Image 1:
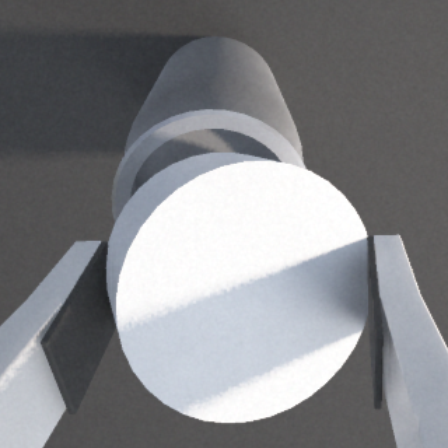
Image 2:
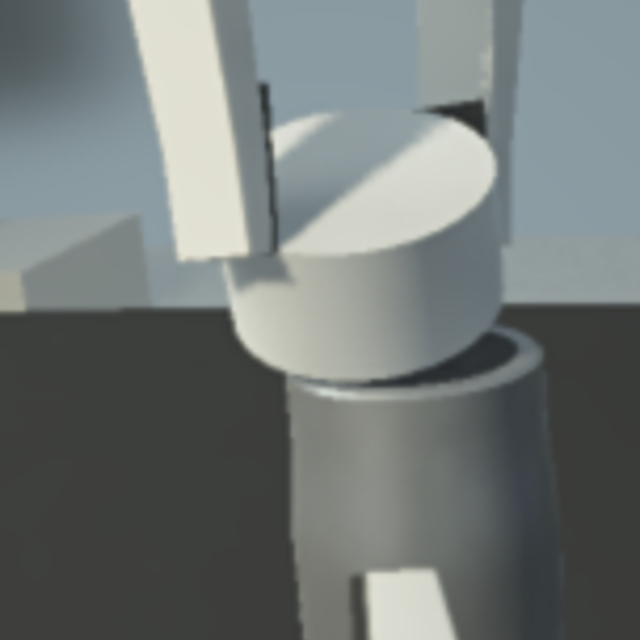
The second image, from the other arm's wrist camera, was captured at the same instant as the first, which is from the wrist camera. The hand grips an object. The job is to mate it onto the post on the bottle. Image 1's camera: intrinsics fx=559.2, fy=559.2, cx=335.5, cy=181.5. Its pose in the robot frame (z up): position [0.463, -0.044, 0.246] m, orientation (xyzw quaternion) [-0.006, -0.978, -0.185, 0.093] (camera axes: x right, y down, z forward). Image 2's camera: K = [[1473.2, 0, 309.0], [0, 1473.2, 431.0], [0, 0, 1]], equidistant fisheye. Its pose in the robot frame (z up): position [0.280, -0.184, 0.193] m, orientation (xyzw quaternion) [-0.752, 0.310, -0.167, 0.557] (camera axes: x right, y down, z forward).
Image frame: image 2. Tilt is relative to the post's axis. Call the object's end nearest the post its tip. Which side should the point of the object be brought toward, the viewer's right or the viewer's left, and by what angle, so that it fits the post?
The viewer's left, 2°
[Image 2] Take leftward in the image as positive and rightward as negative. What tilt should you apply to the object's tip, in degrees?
2°
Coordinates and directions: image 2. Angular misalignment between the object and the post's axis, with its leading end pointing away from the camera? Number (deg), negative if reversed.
+21
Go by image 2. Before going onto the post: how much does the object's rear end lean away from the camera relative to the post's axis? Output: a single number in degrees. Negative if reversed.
-21
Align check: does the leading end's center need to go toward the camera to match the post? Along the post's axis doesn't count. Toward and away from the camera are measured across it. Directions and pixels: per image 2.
yes
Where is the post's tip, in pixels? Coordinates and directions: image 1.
(215, 206)
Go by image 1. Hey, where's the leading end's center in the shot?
(222, 261)
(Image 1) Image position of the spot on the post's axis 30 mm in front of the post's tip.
(213, 265)
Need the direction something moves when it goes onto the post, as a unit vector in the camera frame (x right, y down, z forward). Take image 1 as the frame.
[-0.18, -0.36, 0.91]
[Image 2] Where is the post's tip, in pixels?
(413, 354)
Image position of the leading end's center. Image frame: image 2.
(368, 297)
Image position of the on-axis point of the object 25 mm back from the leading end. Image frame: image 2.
(353, 187)
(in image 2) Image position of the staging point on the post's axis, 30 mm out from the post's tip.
(401, 201)
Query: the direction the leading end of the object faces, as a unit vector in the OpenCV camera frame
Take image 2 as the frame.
[0.14, 0.76, 0.63]
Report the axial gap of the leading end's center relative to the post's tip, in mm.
10.4 mm
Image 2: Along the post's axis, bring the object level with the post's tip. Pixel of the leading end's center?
(373, 348)
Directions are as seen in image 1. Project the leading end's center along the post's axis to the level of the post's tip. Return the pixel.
(222, 241)
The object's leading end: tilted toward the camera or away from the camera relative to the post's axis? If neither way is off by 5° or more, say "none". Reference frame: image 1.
away
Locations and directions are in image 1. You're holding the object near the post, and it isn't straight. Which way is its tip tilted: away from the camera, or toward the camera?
away
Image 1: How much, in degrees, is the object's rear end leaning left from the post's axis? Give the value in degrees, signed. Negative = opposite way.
-15
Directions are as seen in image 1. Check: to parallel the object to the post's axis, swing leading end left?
no
